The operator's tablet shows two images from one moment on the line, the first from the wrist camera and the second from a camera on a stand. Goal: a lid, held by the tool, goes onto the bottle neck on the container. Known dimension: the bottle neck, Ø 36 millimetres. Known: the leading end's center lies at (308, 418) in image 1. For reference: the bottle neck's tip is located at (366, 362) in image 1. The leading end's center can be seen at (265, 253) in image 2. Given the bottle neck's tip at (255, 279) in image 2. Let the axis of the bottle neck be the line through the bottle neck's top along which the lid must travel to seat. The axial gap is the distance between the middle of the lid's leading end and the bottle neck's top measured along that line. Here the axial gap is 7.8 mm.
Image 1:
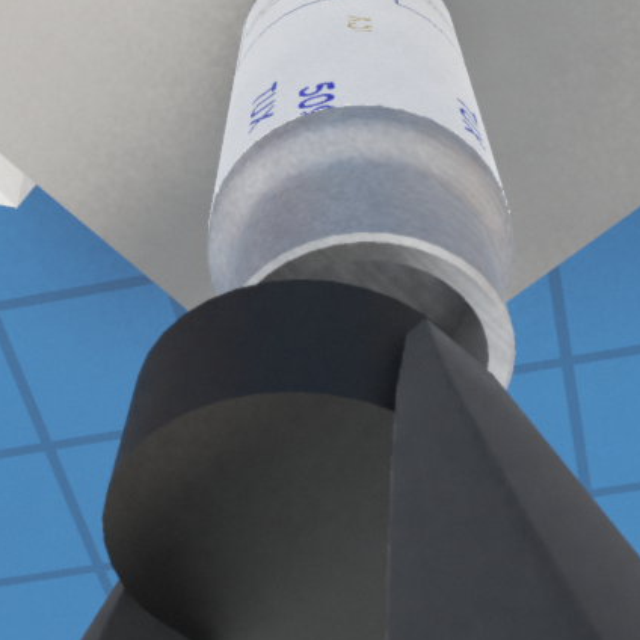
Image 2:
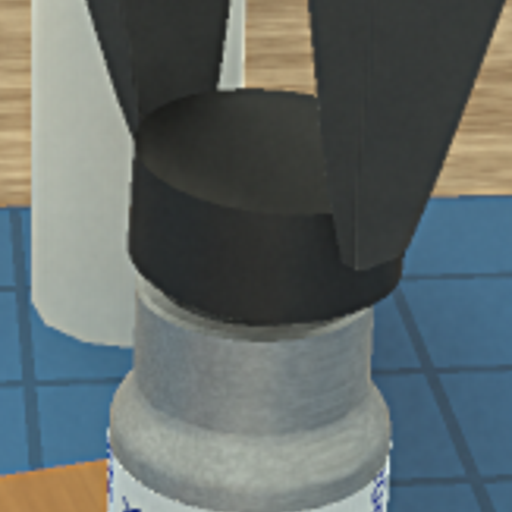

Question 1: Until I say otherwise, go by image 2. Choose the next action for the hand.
Swing the lid's tail end 3° to the left and 2° away from the viewer, pivoting on its leading end. Shift the lid 1.3 mm to the left and 7.0 mm away from the viewer. Then guide it straight on.
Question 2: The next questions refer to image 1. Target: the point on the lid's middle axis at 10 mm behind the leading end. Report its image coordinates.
(304, 487)
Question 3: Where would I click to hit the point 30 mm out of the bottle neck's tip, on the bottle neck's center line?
(378, 567)
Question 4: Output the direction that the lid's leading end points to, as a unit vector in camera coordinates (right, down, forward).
[0.05, -0.47, 0.88]
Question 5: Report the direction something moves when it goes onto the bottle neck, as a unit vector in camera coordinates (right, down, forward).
[0.01, -0.42, 0.91]
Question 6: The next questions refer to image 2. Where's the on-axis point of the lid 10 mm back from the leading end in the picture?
(270, 192)
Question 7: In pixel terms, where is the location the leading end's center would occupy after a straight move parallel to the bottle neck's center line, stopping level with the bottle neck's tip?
(263, 301)
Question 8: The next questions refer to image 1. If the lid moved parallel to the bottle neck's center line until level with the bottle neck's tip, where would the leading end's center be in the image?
(309, 373)
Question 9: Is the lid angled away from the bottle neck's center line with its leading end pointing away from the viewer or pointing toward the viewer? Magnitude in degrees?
Toward, 3°
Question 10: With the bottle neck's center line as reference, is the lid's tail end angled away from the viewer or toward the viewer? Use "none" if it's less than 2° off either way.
Away
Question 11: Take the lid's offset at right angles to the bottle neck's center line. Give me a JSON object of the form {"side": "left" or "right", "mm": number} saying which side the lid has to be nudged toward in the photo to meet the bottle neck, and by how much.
{"side": "right", "mm": 6.9}
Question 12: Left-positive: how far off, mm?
6.9 mm
